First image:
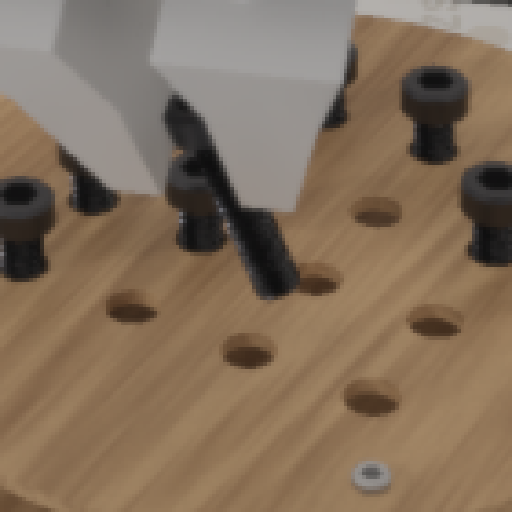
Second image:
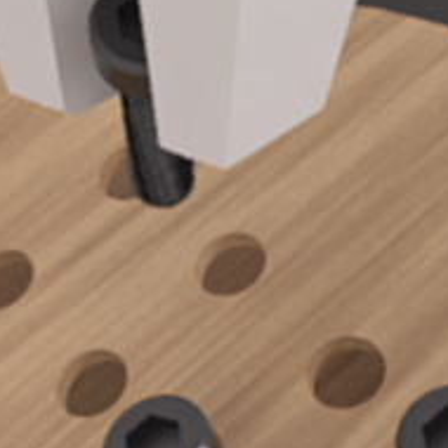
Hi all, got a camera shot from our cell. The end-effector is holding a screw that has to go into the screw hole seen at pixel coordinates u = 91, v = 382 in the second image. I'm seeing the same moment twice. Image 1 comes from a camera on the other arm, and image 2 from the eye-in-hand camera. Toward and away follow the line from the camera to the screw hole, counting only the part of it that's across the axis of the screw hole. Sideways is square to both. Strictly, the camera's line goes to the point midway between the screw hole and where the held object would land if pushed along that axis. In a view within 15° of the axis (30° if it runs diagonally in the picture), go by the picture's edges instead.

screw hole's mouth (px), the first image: (315, 278)
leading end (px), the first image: (278, 286)
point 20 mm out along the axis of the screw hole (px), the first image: (315, 148)
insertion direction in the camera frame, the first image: [0.06, 0.89, 0.45]
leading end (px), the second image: (162, 181)
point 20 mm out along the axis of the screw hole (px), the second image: (3, 265)
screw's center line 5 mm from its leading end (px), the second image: (160, 155)
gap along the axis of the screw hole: 10.8 mm
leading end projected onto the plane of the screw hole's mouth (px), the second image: (200, 246)
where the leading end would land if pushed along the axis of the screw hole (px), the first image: (279, 357)
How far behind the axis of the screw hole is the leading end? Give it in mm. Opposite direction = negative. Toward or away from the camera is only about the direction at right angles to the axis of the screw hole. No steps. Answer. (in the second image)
6.2
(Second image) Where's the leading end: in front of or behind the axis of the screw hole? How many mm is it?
behind, 6.2 mm
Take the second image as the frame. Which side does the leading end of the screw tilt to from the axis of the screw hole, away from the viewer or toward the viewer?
away
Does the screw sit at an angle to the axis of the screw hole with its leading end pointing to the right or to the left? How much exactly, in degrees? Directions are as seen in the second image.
left, 9.5 deg
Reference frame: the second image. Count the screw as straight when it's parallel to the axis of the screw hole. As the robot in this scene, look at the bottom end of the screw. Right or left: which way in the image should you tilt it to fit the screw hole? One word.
right
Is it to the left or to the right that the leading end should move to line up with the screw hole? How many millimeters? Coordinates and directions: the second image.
left, 15.5 mm
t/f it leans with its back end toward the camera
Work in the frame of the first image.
false
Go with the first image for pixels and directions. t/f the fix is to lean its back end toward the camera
true
